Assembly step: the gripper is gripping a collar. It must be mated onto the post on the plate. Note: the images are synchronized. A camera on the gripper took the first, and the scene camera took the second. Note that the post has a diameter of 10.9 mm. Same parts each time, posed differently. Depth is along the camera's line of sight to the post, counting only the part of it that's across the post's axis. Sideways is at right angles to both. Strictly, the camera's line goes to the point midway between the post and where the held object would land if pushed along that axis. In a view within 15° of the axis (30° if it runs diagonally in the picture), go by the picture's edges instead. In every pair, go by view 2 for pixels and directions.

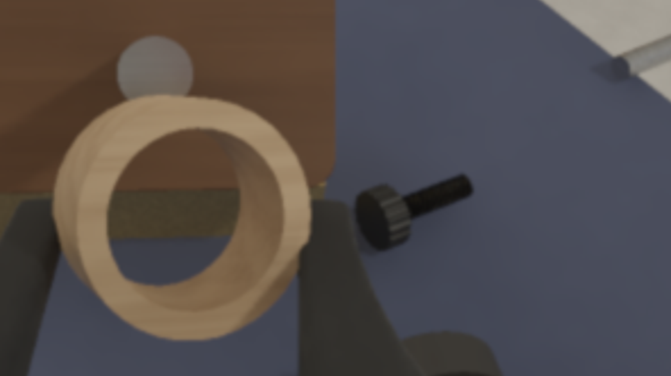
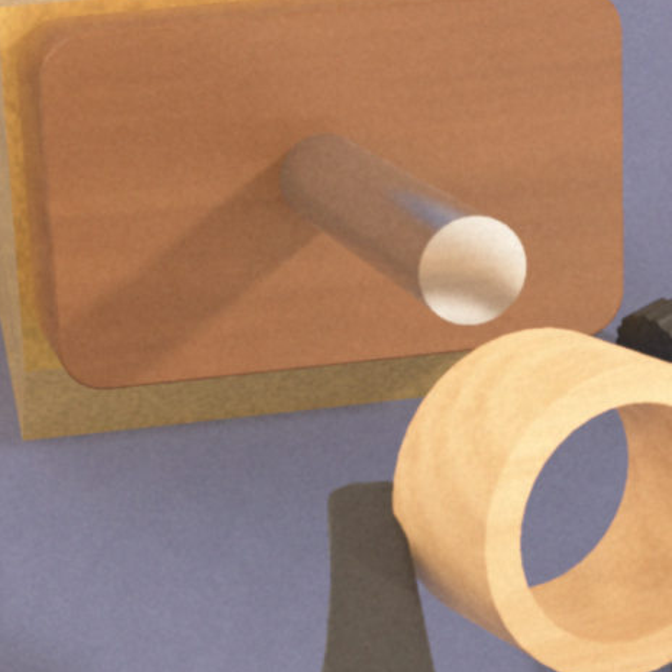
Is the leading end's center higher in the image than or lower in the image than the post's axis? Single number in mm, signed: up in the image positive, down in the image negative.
-16.9

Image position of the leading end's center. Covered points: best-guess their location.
x=527, y=477

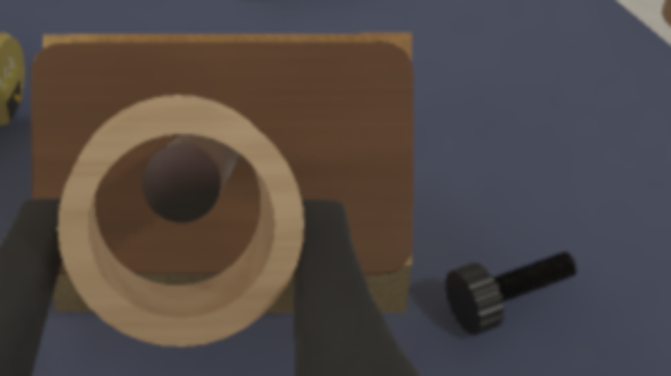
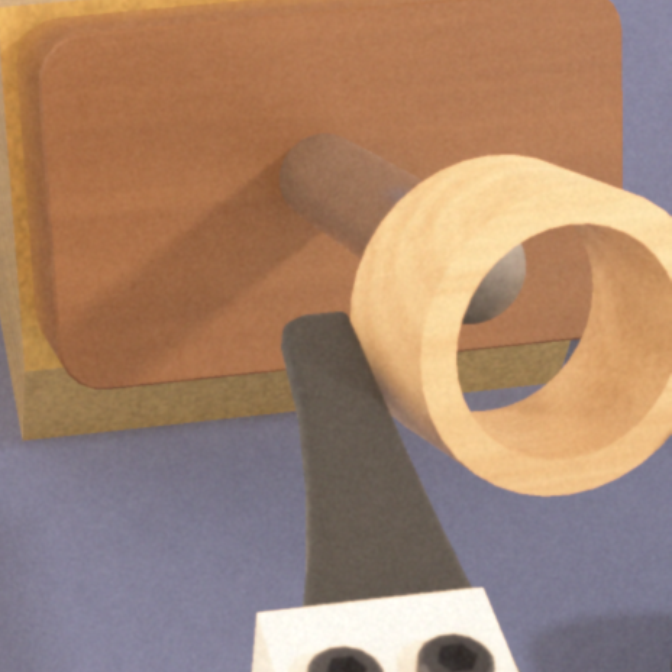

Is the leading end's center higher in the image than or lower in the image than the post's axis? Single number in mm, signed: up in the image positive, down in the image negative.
-2.2

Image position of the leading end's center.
x=488, y=302

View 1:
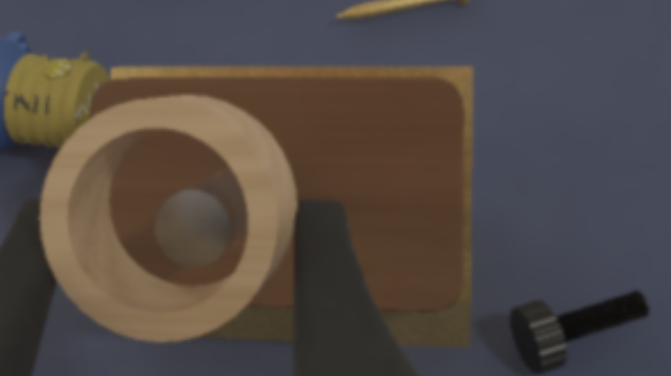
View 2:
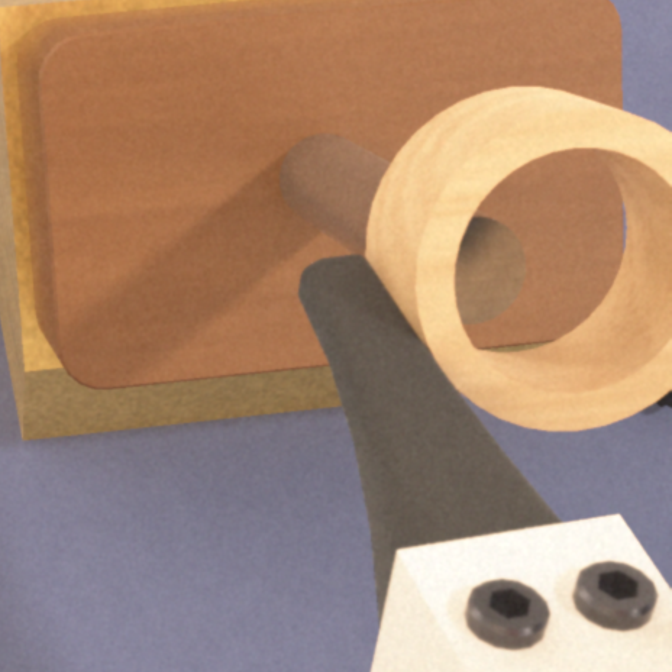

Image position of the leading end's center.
x=514, y=239

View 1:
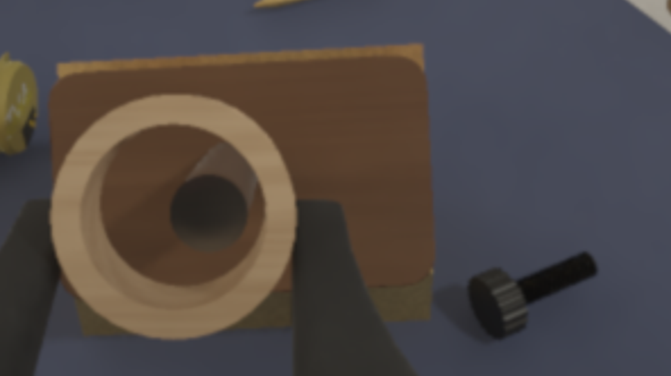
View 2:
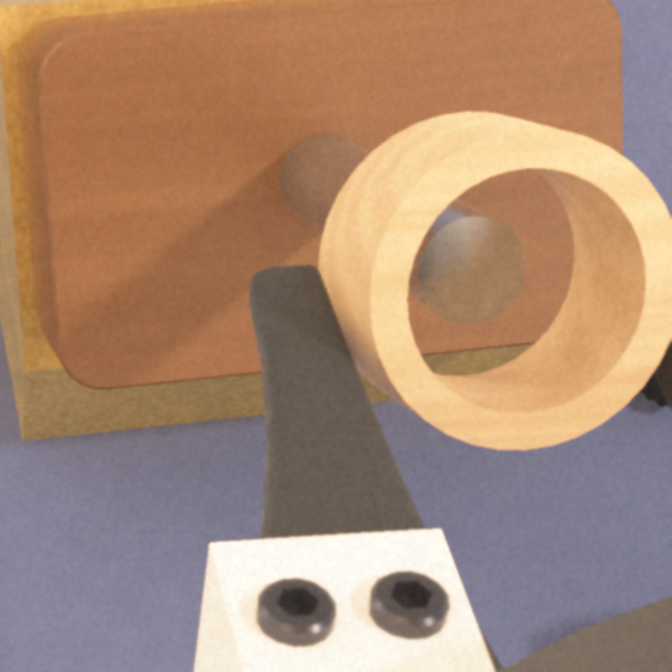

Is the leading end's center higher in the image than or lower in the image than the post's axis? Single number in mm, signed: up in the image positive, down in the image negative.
2.1

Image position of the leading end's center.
x=463, y=263

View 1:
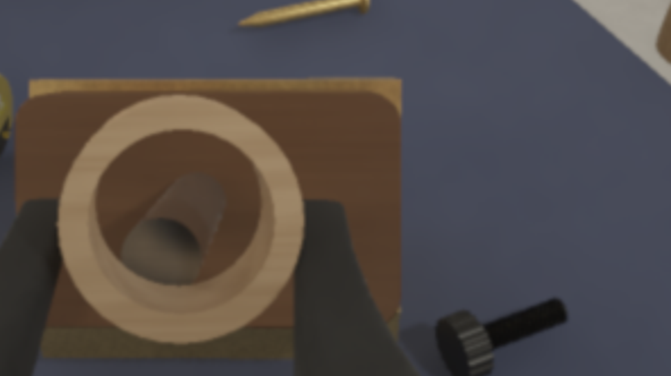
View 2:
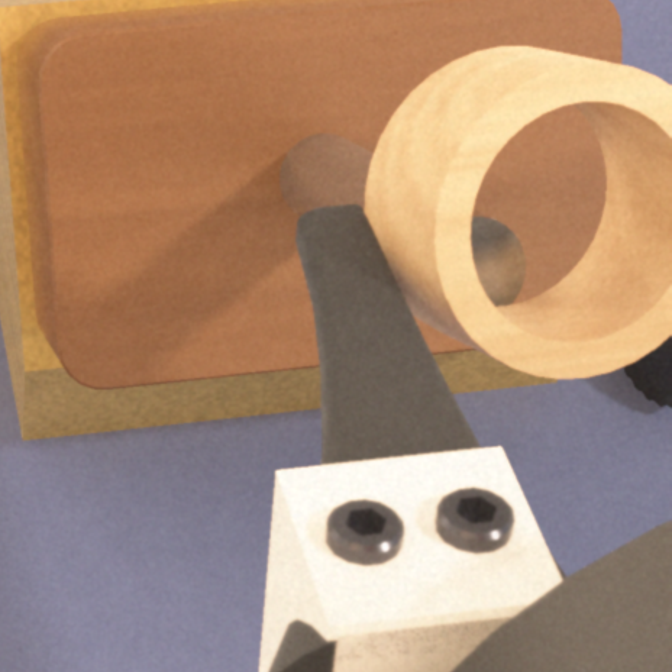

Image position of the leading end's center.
x=502, y=195

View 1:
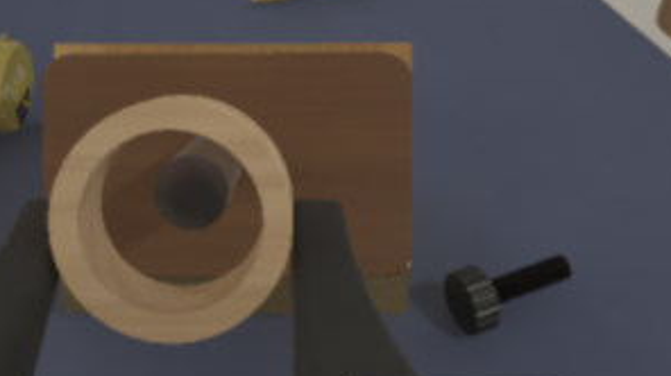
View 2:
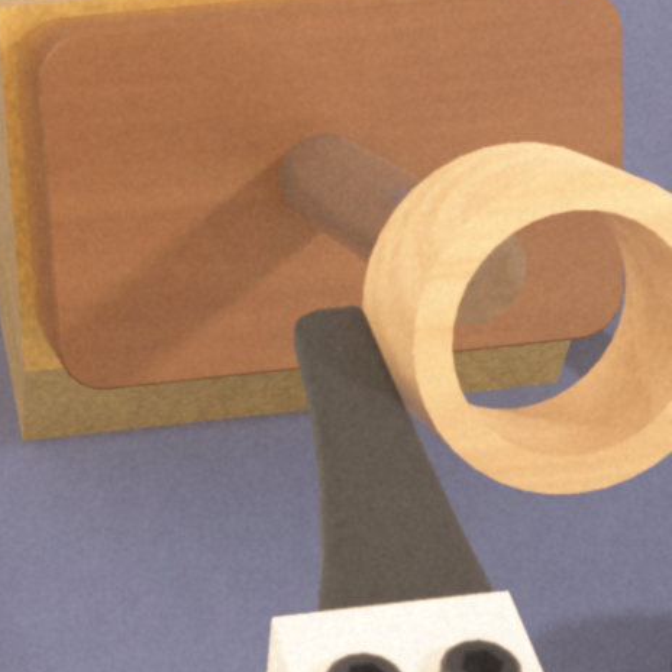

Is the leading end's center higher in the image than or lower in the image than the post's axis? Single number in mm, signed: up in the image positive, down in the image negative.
0.0

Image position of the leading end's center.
x=512, y=295
